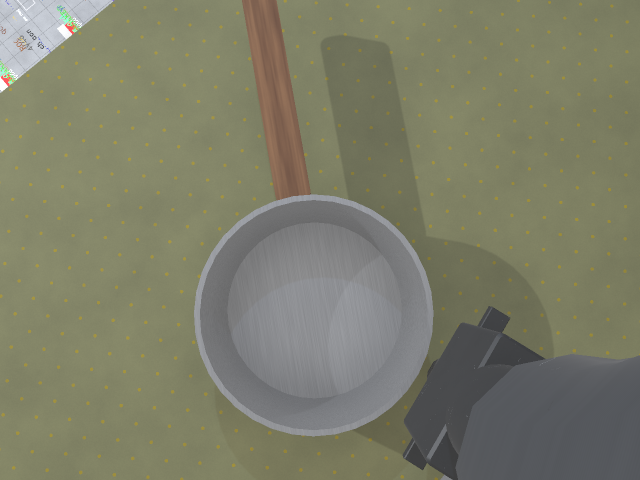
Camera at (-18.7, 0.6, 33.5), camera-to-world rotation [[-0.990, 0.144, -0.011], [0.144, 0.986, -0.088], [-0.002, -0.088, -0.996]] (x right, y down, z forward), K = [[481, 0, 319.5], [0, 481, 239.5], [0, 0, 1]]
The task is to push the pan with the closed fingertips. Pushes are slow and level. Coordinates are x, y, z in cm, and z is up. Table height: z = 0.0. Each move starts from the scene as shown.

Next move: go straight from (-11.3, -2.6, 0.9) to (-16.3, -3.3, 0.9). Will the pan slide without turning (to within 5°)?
No.

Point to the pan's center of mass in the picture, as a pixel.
(311, 293)

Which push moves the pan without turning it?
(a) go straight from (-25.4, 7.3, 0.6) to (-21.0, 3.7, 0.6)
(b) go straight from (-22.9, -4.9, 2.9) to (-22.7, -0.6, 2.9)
(a)

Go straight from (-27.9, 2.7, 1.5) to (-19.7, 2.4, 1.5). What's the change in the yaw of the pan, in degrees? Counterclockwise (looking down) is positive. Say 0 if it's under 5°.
-18
